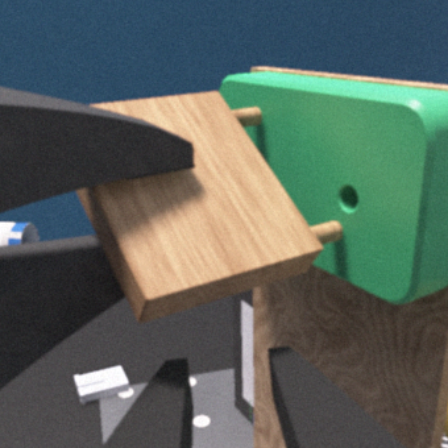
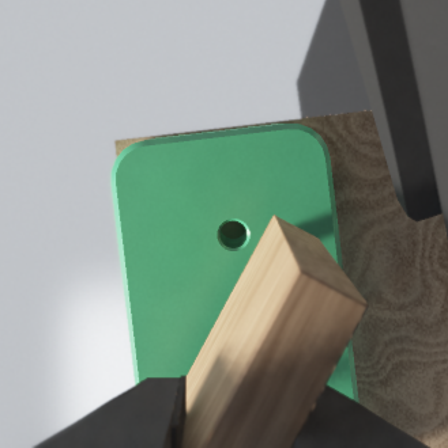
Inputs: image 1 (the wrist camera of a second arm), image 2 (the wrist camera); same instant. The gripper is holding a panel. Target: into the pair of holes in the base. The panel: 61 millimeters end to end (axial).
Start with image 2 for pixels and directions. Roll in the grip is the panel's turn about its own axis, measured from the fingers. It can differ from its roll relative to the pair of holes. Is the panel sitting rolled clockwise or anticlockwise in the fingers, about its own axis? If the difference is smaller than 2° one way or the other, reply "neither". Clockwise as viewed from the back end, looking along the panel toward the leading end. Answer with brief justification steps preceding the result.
Across its leading end, its midline runs from (220, 323) to (240, 334)
Square in the fingers, that would run from (219, 329) to (241, 329)
So it's rolled about 28° clockwise
=> clockwise
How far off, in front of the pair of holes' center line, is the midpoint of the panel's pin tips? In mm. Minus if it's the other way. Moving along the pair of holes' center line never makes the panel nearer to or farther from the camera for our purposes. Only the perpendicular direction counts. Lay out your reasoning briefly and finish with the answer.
Image 2: leading end at (230, 329), pair of holes at (244, 332)
Image 1: leading end at (295, 170), pair of holes at (293, 180)
Let g be the gap along the axis, d the offset away from image 2's camera, and s the offset to the right in image 2
s ≈ -3.3 mm
In image 2 it looks -0.8 mm out along the axis: 0.32 g + 0.95 d + 0.03 s = -0.8
In image 1 it looks -1.2 mm out along the axis: 0.79 g + 0.55 d + 0.25 s = -1.2
Solving: g = 0.1 mm, d = -0.8 mm
=> 0.8
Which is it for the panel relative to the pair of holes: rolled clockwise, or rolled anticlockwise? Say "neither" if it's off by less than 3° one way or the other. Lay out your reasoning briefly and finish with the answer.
Across its leading end, its midline runs from (220, 323) to (240, 334)
Matched to the pair of holes, that would run from (219, 330) to (241, 327)
So it's rolled about 35° clockwise
=> clockwise
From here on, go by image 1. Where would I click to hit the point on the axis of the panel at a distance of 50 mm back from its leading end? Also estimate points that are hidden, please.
(137, 201)
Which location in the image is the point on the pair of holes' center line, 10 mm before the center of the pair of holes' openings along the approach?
(265, 185)
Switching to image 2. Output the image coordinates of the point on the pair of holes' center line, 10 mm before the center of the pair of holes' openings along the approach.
(245, 347)
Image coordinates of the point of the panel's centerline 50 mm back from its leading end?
(230, 437)
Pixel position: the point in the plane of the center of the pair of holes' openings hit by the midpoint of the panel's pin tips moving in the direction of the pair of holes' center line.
(230, 328)
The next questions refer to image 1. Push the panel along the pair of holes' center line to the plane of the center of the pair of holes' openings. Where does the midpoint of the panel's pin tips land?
(296, 169)
